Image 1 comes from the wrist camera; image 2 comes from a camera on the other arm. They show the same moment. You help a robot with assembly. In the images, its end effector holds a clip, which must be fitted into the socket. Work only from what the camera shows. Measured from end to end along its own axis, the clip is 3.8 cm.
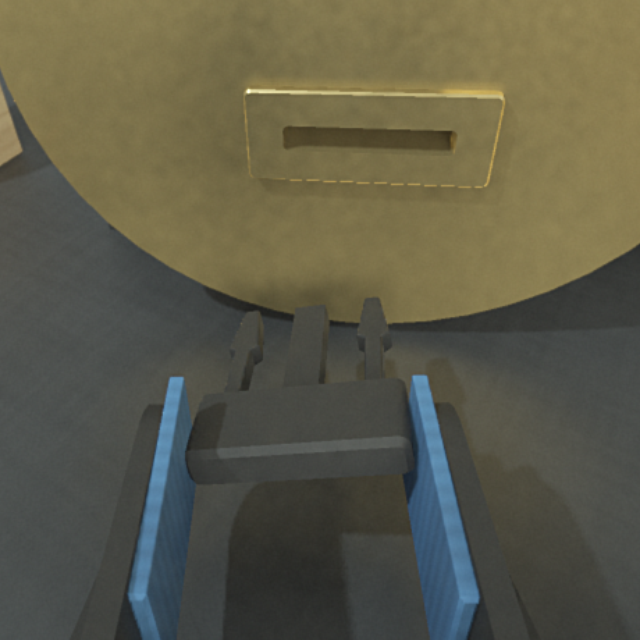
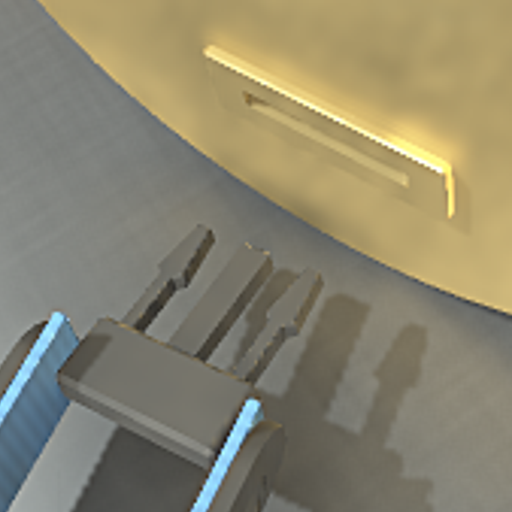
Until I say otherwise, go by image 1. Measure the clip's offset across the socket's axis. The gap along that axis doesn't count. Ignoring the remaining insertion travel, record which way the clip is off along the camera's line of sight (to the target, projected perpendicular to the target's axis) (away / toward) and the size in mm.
Away, 32 mm
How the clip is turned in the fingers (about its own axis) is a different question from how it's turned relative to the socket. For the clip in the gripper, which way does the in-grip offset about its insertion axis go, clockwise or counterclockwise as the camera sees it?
counterclockwise
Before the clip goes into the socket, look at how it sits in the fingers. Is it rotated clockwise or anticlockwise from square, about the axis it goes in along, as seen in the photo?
It's rotated anticlockwise from square.
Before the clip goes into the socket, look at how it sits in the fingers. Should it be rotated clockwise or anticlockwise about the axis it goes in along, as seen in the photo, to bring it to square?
It should be rotated clockwise.
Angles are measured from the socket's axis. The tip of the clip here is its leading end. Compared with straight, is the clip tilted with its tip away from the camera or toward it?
It's tilted with its tip away from the camera.
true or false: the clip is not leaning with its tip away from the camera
false
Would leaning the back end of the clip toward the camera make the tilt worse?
Yes
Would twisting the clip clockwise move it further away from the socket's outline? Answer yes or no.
No
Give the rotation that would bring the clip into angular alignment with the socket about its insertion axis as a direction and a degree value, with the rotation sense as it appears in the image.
clockwise 12 deg
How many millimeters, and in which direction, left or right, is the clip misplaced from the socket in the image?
8 mm, left
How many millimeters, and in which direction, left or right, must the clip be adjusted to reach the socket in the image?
8 mm, right
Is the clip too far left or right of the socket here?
left
